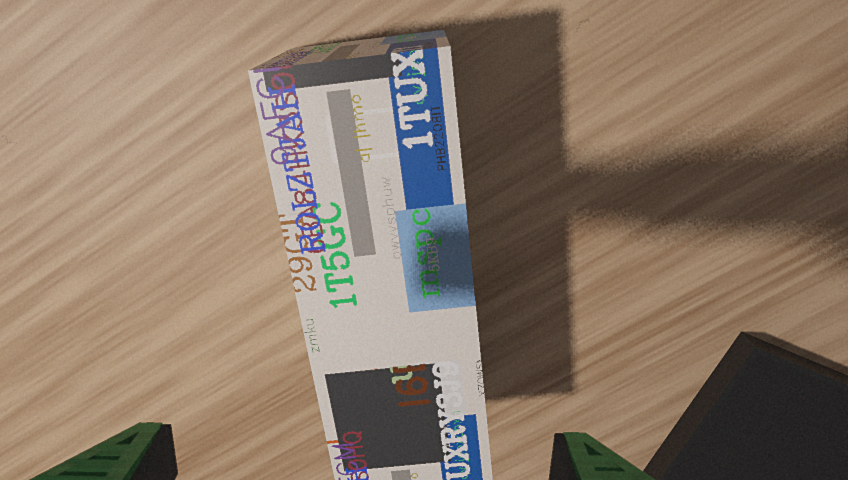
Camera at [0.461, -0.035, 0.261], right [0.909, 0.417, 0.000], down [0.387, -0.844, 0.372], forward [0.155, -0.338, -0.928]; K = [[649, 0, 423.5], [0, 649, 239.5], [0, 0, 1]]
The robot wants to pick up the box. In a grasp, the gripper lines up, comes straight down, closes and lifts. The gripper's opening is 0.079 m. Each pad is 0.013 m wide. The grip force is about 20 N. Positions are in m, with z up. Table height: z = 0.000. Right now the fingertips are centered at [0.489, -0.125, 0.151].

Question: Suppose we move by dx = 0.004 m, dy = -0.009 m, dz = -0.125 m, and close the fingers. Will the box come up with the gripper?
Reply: Yes.

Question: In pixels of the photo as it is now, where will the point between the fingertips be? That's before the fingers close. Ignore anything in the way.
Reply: [392, 260]

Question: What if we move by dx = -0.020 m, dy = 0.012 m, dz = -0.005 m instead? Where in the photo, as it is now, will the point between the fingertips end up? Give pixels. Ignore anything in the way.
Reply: [301, 359]

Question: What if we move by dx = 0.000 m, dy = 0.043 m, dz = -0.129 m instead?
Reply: [438, 133]

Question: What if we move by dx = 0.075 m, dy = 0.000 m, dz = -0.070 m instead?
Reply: [593, 385]
